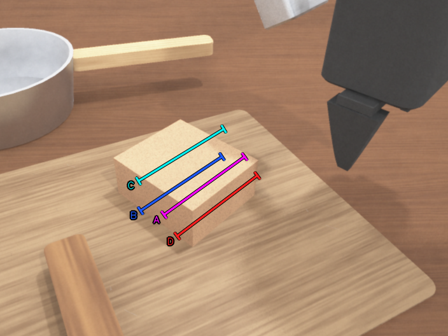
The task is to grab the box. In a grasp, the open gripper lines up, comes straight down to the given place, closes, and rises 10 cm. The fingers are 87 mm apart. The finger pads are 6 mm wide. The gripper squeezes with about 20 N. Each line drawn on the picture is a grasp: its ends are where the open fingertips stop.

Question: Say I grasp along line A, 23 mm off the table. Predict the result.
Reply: It's held firmly, and lifts cleanly.
